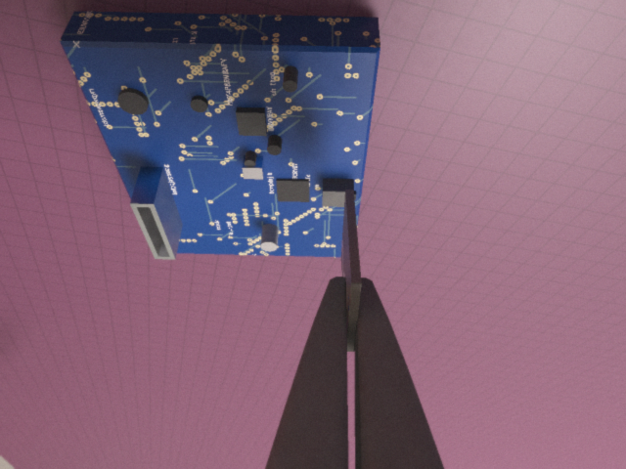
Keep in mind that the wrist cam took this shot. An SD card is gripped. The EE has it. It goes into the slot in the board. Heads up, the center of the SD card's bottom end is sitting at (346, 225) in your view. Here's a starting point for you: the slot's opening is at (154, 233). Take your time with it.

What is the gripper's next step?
Swing the SD card's back end 13 deg away from the viewer, pivoting on its leading end. Move the SD card 53.0 mm to the left and 24.6 mm away from the viewer. Then slide it straight in.
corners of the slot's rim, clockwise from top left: (136, 207), (149, 207), (170, 256), (158, 256)
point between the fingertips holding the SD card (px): (350, 281)
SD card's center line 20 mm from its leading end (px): (350, 280)
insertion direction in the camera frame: [0.03, -0.82, 0.57]
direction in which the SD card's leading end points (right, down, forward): [0.01, -0.67, 0.74]
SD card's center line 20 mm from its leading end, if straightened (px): (347, 291)
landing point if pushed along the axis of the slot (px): (346, 206)
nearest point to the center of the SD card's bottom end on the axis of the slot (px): (150, 251)
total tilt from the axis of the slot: 13 deg
